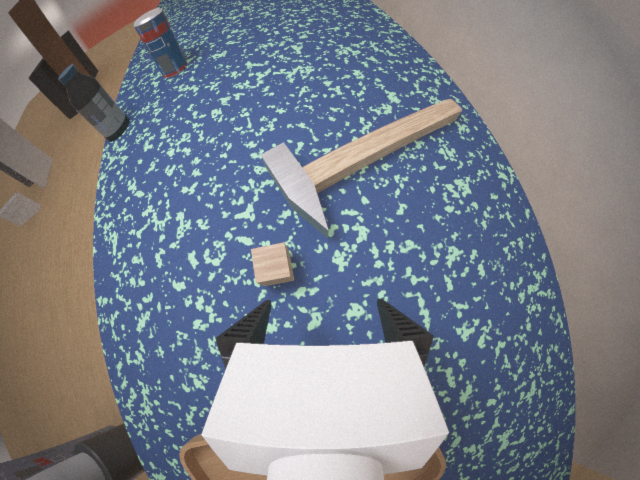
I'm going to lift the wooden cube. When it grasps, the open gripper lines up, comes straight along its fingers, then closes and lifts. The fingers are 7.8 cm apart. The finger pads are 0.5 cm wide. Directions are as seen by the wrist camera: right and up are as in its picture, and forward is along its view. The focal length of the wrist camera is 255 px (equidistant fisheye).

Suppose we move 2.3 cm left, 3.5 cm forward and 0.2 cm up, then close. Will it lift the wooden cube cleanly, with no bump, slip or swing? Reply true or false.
false

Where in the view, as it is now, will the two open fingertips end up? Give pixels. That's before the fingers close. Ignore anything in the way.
(252, 290) and (341, 290)

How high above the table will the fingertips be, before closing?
2.6 cm

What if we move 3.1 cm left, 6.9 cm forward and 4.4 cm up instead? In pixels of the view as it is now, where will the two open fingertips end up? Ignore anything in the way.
(253, 242) and (331, 241)

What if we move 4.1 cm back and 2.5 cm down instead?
(260, 357) and (389, 356)
